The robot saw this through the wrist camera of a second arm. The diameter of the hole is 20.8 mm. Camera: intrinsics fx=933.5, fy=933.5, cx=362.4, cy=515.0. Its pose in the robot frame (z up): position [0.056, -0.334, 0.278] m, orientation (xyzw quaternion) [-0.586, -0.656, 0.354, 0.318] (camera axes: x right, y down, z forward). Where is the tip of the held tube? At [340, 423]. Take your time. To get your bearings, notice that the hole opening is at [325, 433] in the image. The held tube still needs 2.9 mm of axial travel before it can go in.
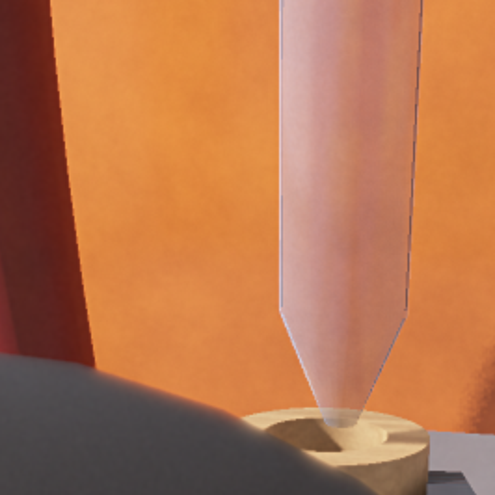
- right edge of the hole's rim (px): [387, 434]
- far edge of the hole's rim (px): [326, 417]
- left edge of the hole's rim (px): [262, 432]
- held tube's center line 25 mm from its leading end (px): [344, 263]
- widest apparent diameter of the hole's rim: 125 px
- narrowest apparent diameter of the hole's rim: 34 px
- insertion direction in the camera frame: [-0.03, 0.93, 0.36]
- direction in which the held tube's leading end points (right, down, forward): [-0.03, 0.93, 0.38]
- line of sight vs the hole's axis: 74.1°
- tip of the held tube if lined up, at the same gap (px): [325, 416]
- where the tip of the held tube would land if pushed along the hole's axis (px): [340, 440]
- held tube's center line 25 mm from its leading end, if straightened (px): [343, 262]

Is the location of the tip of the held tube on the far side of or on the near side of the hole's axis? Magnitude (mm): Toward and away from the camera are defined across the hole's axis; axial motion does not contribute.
4 mm to the near side

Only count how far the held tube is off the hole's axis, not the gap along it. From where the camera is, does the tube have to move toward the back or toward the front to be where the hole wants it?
back

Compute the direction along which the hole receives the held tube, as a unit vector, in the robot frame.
[0.22, 0.00, -0.98]

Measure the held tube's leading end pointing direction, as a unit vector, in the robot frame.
[0.19, -0.01, -0.98]

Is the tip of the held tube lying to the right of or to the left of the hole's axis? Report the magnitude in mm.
2 mm right

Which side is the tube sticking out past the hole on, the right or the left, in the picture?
right

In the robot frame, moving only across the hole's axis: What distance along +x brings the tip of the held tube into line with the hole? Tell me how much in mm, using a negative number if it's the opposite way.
-3

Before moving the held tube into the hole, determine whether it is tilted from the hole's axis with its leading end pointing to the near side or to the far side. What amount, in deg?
1.3° to the far side
